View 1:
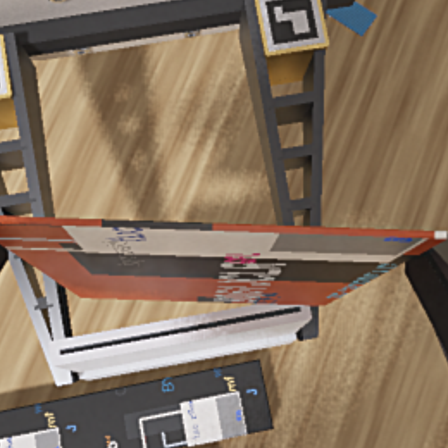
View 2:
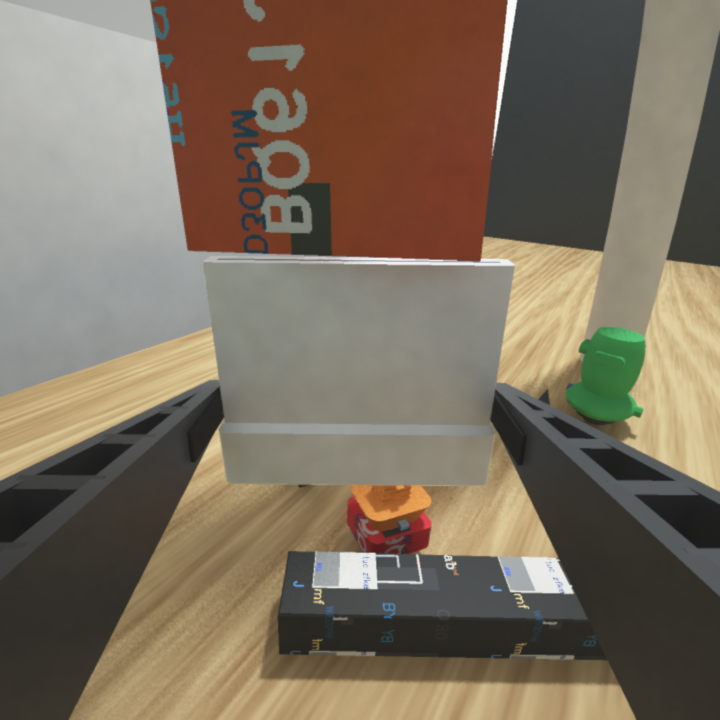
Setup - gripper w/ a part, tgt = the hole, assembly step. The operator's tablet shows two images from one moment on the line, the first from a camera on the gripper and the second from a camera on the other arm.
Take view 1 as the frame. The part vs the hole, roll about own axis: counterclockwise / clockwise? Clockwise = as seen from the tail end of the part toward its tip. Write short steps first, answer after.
Across its tip, its midline runs from (87, 296) to (318, 303)
Matched to the hole, that would run from (88, 320) to (315, 280)
So it's rolled about 12° clockwise
Answer: clockwise
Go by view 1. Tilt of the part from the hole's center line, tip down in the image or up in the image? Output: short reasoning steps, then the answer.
Tip at (203, 300)
50 mm back along its center line: (206, 269)
If it were straight, that would be at (200, 259)
The difference has a component of 10.6 px down in the image
At about 6.23 px/mm, that's 10.6 / 6.23 = 1.7 mm
Its tail end leans asin(1.7 / 50) = 2° that way, so its tip points up in the image
Answer: up
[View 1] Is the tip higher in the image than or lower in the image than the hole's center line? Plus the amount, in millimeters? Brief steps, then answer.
Tip at (203, 300), hole at (181, 330)
Gap along the axis ≈ 2.0 mm
Pushed straight in, it lands at (203, 301)
Its miss has a component of 29.1 px up in the image
Scale that way ≈ 4.49 px/mm
Offset = 29.1 / 4.49 = 6.5 mm
Answer: higher, 6.5 mm
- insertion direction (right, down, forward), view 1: [-0.02, 0.25, 0.97]
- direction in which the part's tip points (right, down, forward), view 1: [-0.03, 0.22, 0.98]
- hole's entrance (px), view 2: (359, 260)
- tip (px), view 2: (325, 255)
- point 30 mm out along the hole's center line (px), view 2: (361, 77)
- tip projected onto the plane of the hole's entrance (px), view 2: (325, 266)
